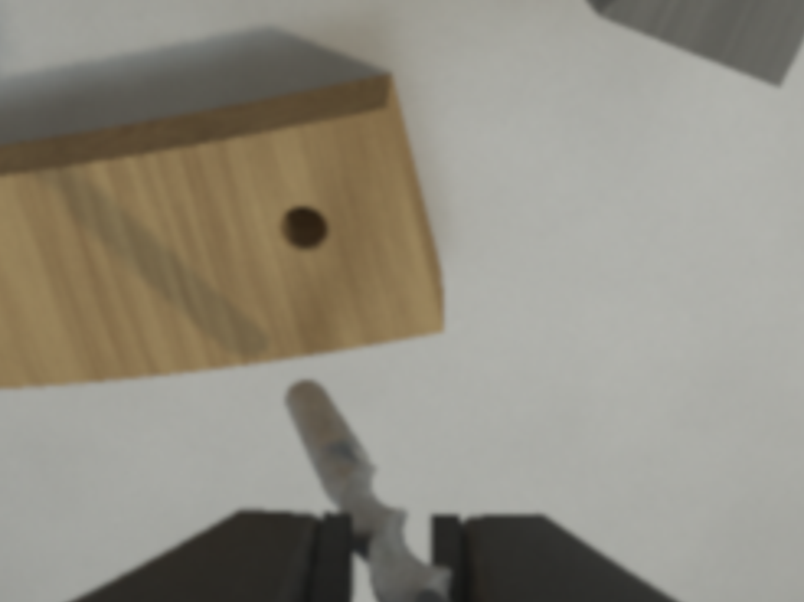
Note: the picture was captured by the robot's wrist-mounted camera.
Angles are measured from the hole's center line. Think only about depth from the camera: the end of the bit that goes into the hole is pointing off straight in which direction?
Away from the camera
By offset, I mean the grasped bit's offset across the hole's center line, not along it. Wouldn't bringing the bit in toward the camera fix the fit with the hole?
Yes
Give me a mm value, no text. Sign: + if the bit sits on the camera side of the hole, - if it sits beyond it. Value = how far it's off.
-18
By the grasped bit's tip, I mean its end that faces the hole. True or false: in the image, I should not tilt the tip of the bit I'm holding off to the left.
True
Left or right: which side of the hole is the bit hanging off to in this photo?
right
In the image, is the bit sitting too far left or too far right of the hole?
Right
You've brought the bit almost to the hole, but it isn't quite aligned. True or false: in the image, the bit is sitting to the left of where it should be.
False
